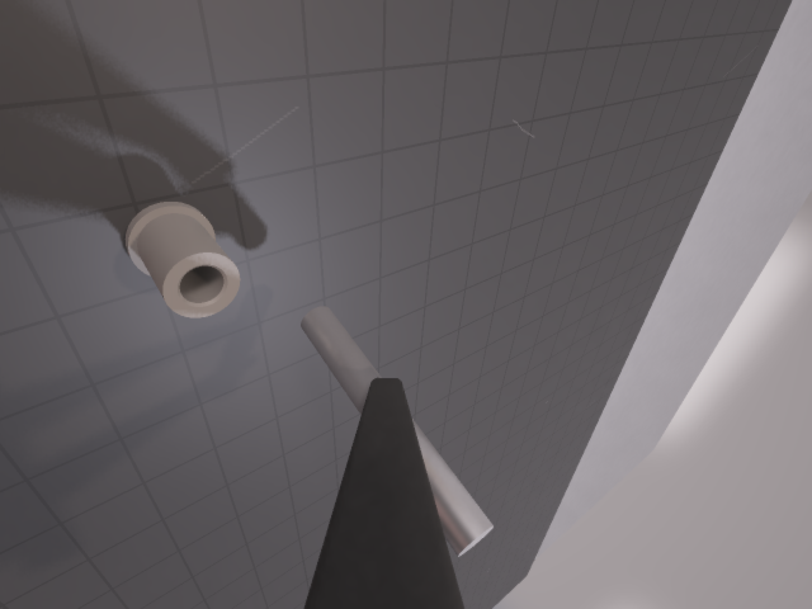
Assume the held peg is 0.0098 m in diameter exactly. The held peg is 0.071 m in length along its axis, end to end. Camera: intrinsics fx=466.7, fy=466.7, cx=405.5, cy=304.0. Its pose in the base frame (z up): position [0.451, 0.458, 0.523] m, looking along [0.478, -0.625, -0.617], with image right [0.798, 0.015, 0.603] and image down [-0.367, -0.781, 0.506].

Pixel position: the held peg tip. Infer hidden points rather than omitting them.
(316, 319)
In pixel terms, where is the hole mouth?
(203, 286)
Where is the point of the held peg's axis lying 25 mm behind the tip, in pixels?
(361, 382)
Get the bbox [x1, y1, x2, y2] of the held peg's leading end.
[300, 306, 331, 331]
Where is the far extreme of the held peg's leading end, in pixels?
(321, 326)
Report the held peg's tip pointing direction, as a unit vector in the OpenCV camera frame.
[-0.57, -0.65, 0.50]
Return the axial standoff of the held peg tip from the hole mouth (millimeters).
2.0
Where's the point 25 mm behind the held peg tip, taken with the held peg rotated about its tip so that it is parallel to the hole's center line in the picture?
(363, 370)
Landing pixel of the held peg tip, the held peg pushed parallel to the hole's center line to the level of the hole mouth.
(312, 315)
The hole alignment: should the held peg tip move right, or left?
left
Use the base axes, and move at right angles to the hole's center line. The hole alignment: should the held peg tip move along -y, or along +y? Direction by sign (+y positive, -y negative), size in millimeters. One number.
21.9
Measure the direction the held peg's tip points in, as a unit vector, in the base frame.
[0.02, 0.18, -0.98]
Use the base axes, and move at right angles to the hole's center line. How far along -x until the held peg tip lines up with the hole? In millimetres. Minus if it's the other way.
26.1
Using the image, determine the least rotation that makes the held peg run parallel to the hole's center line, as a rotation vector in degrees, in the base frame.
[-11, 1, 0]
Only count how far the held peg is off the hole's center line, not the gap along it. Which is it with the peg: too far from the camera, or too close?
Too far from the camera, 29.7 mm.
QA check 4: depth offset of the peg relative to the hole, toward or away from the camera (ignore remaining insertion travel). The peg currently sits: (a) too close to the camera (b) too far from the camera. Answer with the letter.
b
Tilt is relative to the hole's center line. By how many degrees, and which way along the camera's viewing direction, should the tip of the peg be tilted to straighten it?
9° away from the camera
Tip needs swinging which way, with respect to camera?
Away from the camera.
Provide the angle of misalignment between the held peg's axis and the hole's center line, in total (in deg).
11
